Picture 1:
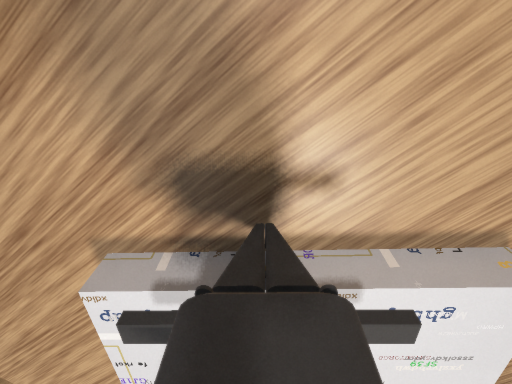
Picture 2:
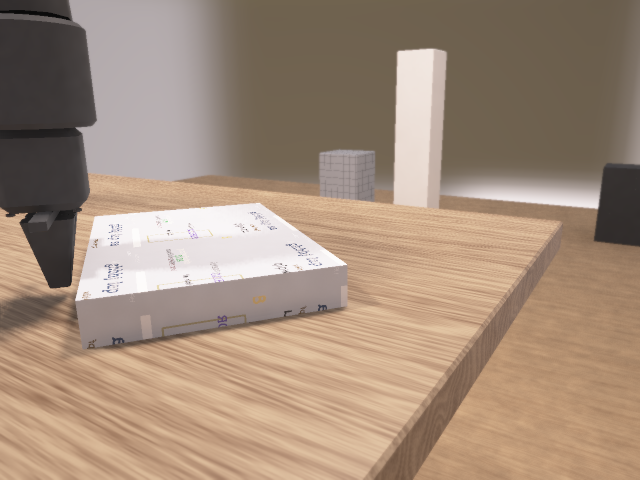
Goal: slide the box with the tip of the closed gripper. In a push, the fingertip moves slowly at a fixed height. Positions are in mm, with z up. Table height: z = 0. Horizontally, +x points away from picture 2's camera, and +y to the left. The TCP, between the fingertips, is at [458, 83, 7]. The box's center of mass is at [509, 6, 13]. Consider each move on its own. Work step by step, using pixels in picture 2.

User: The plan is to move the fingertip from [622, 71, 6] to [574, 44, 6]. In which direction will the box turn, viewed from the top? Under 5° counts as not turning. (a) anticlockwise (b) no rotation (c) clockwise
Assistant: Center of mass: [198, 253]
Path: [159, 226] to [173, 239]
Looking along the push, its line passes 1 mm right of the center of mass.
That leaves almost no lever to turn it.
Answer: b

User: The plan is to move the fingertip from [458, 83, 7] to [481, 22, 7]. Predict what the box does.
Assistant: Center of mass: [198, 253]
Path: [61, 286] to [166, 273]
Looking along the push, its line passes 20 mm right of the center of mass.
Pushing on the right turns it counterclockwise.
Answer: It slides, and turns counterclockwise by about 10° (seen from above).

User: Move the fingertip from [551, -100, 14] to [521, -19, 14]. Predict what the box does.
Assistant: Center of mass: [198, 253]
Path: [341, 235] to [236, 247]
Looking along the push, its line passes 2 mm right of the center of mass.
That leaves almost no lever to turn it.
Answer: It slides along with almost no turn.

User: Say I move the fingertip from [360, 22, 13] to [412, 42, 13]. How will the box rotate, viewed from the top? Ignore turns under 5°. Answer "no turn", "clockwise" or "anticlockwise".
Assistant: Center of mass: [198, 253]
Path: [86, 350] to [92, 305]
Looking along the push, its line passes 68 mm left of the center of mass.
Pushing on the left turns it clockwise.
Answer: clockwise

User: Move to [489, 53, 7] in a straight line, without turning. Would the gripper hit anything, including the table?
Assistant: Path of the gripper's tip: [61, 286] to [125, 270]
Height above the table: 7 mm to 7 mm
After 9 mm, a finger hits the box at [87, 250].
Answer: Yes

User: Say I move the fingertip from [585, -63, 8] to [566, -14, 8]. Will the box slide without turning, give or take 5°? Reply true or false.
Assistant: Center of mass: [198, 253]
Path: [298, 232] to [239, 238]
Looking along the push, its line passes 46 mm right of the center of mass.
Pushing on the right turns it counterclockwise.
Answer: false

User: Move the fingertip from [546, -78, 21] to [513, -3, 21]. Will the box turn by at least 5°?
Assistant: Center of mass: [198, 253]
Path: [314, 229] to [211, 241]
The line of the push goes through the center of mass.
That leaves almost no lever to turn it.
Answer: No

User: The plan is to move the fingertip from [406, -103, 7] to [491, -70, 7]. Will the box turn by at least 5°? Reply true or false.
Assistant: Center of mass: [198, 253]
Path: [357, 316] to [302, 267]
Looking along the push, its line passes 65 mm right of the center of mass.
Pushing on the right turns it counterclockwise.
Answer: true
